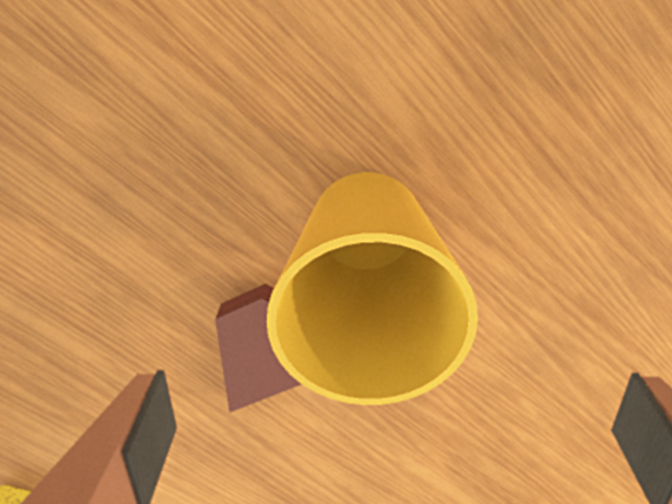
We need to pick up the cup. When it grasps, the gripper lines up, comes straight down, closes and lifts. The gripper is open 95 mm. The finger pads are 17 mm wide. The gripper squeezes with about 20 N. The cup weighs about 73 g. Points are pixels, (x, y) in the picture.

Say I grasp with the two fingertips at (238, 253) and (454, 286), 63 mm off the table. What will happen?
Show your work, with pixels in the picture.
Way in: a finger hits the cup at (475, 311).
Answer: A finger hits the cup on the way in.
